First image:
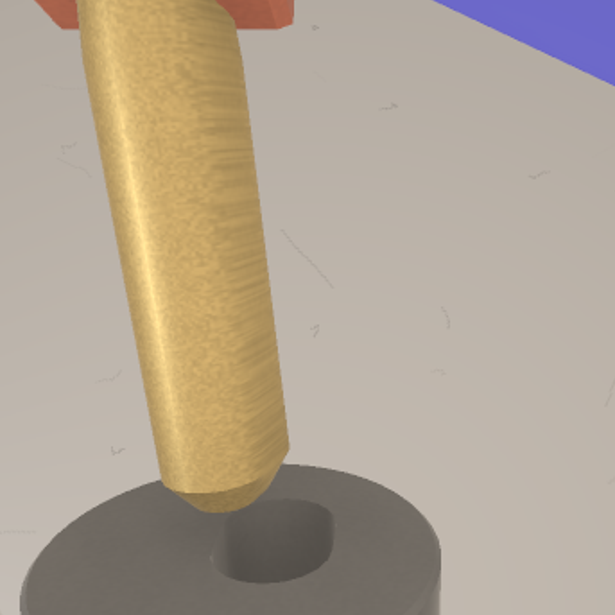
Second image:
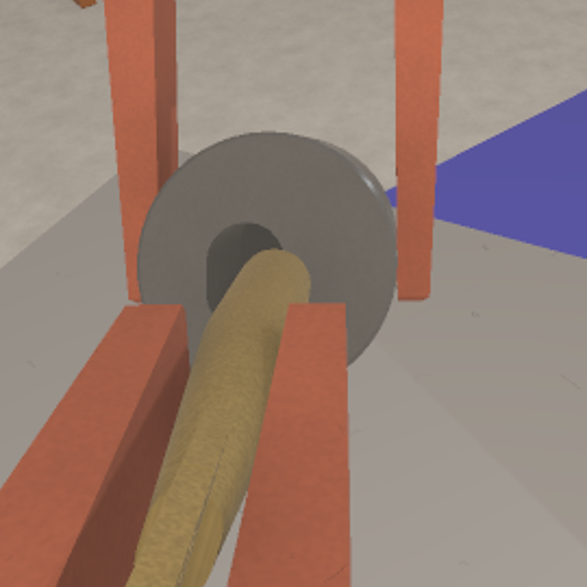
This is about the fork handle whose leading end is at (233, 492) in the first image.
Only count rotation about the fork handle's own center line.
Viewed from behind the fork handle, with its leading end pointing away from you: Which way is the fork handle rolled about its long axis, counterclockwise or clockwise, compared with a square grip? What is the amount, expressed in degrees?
clockwise, 18 deg
